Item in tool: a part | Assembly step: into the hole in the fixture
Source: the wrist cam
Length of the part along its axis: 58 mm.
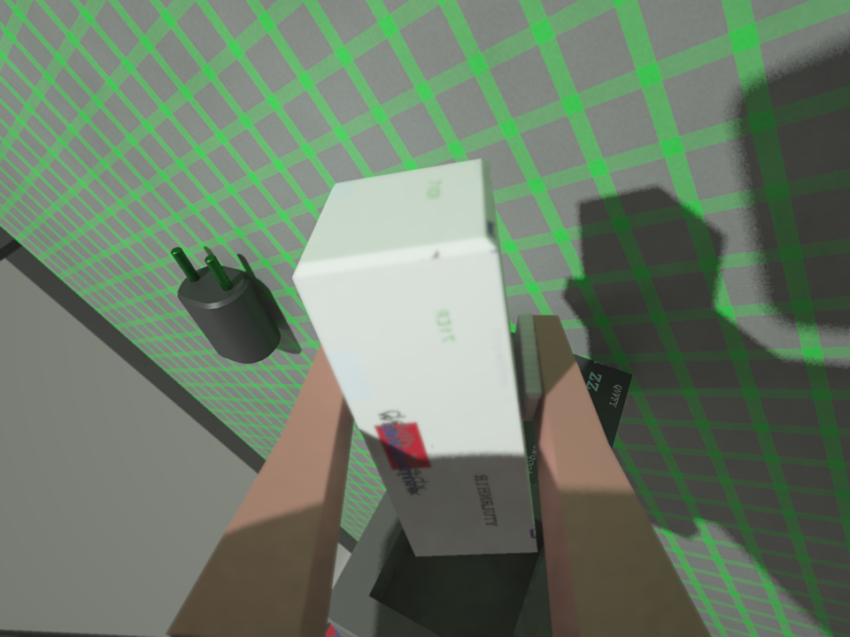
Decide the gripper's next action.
Swing the part's back end 13° right and 9° toward the camera, pivoting on its tip. Twist it 24° clockwise, as seen from its back end. Shift the part 6 mm toward the camera. Then guide it straight in.

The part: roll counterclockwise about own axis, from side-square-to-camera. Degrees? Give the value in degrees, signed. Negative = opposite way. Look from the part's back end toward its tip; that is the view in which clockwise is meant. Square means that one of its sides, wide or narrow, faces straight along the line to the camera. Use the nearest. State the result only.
-12

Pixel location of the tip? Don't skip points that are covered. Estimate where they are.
(475, 501)

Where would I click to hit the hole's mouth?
(464, 559)

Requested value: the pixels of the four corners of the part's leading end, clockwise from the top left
(428, 461), (522, 455), (531, 549), (422, 553)

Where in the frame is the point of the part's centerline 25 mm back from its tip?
(451, 408)

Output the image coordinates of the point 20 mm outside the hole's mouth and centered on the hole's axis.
(469, 525)

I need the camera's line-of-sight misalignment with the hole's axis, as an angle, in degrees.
15°

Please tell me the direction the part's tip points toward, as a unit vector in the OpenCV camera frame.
[0.20, 0.76, 0.62]

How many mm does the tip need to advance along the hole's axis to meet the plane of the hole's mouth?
Can't tell exactly from nearly end-on: about 14 to 26 mm. A side view would help.

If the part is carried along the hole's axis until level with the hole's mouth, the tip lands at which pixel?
(470, 530)
